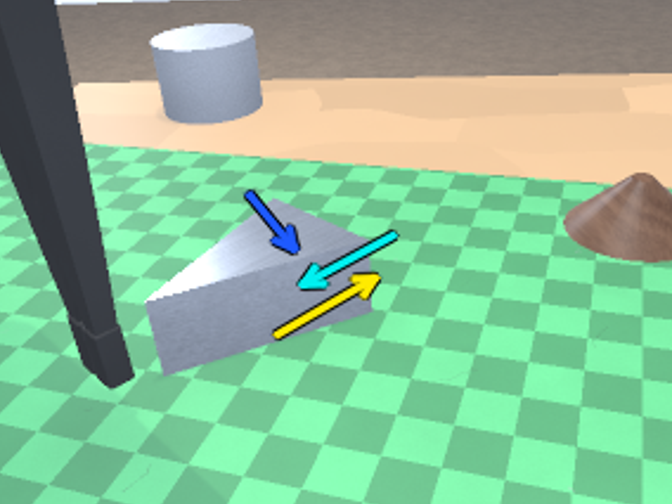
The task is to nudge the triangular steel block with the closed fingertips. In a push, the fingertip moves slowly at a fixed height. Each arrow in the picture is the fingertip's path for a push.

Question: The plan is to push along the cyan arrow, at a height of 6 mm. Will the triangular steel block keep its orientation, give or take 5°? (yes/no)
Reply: yes
